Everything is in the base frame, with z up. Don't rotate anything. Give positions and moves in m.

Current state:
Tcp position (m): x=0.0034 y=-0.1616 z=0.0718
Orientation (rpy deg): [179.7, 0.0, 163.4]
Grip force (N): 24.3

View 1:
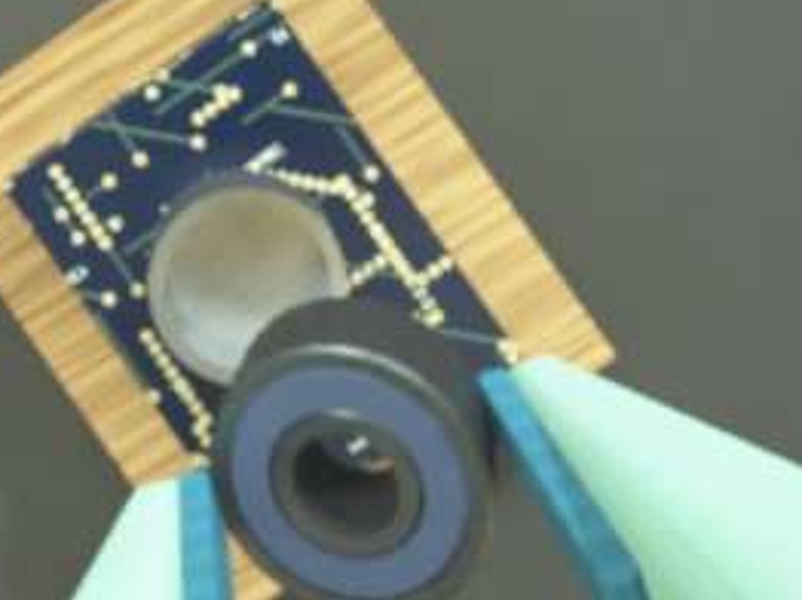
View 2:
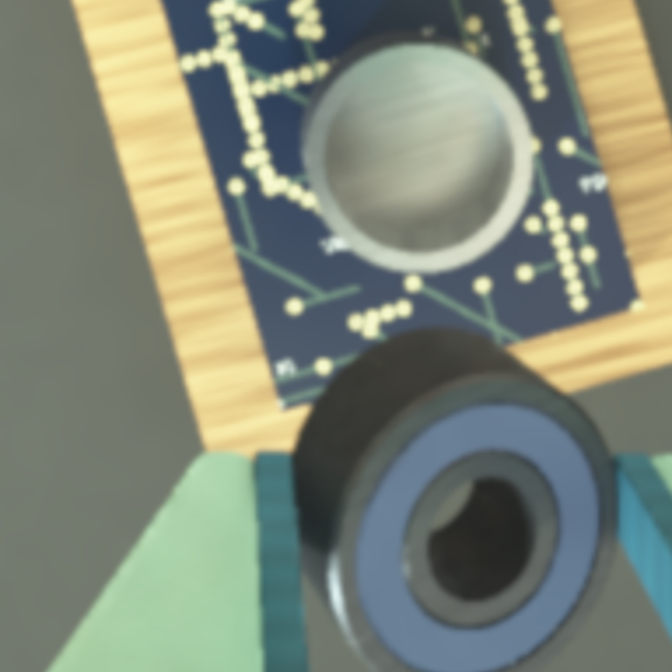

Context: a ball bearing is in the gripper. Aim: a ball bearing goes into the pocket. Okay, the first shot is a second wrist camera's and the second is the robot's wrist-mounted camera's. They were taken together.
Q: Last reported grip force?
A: 24.3 N
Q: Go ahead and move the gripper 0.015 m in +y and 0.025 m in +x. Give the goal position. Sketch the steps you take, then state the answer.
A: Now at x=0.0034 y=-0.1616 z=0.0718
Move by x=0.0250 y=0.0150 z=0.0000
x: 0.0034 + 0.0250 = 0.0284
y: -0.1616 + 0.0150 = -0.1466
z: 0.0718 + 0.0000 = 0.0718
Answer: x=0.0284 y=-0.1466 z=0.0718
